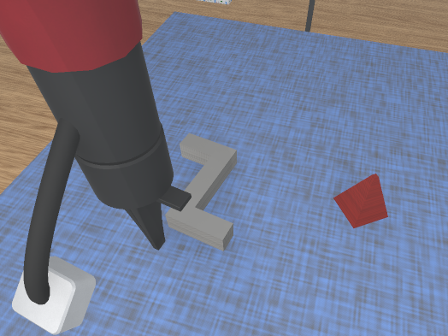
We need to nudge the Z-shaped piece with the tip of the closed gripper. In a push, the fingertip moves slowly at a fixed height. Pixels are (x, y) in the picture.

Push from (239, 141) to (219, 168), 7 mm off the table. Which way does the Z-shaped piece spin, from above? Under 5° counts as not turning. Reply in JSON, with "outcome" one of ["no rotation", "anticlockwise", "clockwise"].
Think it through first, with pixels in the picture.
In the picture, it goes mostly down.
The center of mass is at (204, 186).
The push's line passes through the center of mass.
Pushing down, through the center of mass, slides it with almost no turn.
Answer: {"outcome": "no rotation"}
